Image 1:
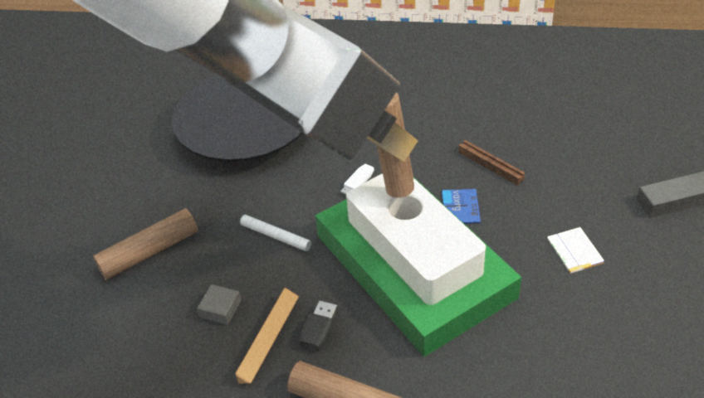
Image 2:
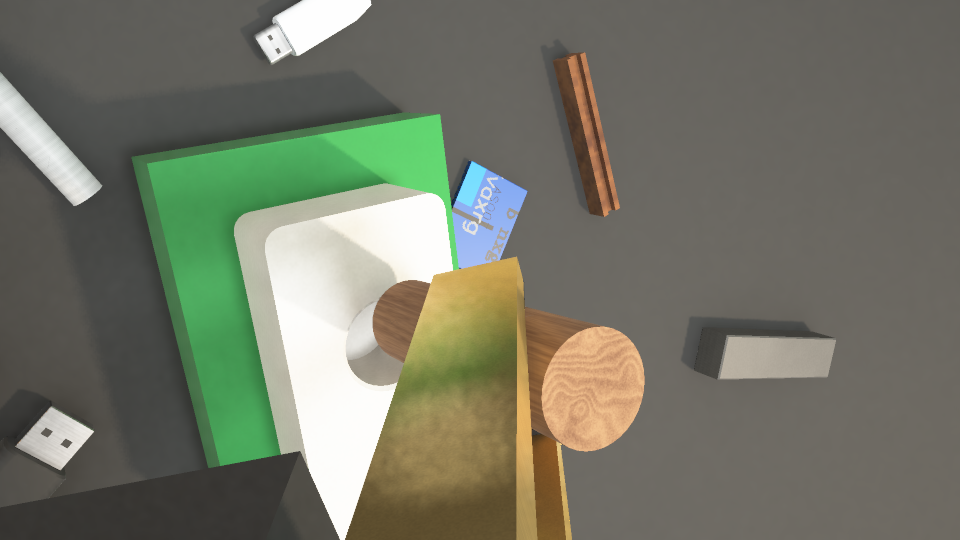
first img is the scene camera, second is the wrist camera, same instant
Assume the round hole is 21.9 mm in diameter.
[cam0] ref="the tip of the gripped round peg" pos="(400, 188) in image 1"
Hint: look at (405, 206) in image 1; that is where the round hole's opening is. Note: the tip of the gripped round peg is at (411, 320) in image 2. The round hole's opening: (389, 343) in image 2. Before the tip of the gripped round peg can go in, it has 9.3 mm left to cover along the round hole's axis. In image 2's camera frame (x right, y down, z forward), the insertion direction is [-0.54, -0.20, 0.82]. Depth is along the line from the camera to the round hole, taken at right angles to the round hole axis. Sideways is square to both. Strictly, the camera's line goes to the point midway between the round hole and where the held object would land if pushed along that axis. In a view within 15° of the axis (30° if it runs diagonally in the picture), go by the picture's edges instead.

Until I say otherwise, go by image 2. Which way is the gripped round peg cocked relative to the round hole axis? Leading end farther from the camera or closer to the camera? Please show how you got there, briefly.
If it were straight, the gripped round peg would be seen about 32° from end-on
It's seen about 24° from end-on
Its back end leans 32 - 24 = 8° closer to the camera, so its leading end points farther from the camera
Answer: Farther
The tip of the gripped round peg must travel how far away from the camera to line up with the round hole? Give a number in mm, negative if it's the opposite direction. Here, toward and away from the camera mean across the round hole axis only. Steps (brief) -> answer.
Image 2: leading end at (411, 320), round hole at (389, 343)
Image 1: leading end at (400, 188), round hole at (405, 206)
Let g be the gap along the axis, d the offset away from image 2's camera, and s the offset downward in image 2
s ≈ -7.1 mm
In image 2 it looks 1.3 mm out along the axis: 0.52 g + 0.85 d + 0.03 s = 1.3
In image 1 it looks 11.8 mm out along the axis: 0.69 g - 0.1 d - 0.71 s = 11.8
Solving: g = 9.2 mm, d = -3.9 mm
Answer: +3.9
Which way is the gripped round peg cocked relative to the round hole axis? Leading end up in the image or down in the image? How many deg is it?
Down, 3 degrees
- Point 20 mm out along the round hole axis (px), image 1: (404, 184)
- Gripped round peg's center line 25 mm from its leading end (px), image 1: (394, 157)
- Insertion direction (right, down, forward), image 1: [0.06, 0.71, 0.70]
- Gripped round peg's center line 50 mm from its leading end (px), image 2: (526, 363)
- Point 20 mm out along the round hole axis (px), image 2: (430, 368)
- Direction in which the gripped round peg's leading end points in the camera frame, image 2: [-0.47, -0.09, 0.88]
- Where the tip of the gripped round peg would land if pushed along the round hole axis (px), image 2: (392, 310)
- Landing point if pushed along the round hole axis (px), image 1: (400, 198)
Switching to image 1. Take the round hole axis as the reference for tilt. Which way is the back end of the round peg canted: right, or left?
It's canted left.
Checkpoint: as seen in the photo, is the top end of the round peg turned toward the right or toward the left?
left
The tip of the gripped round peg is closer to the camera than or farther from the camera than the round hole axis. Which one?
Farther
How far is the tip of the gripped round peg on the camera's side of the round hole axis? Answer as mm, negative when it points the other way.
-7.5
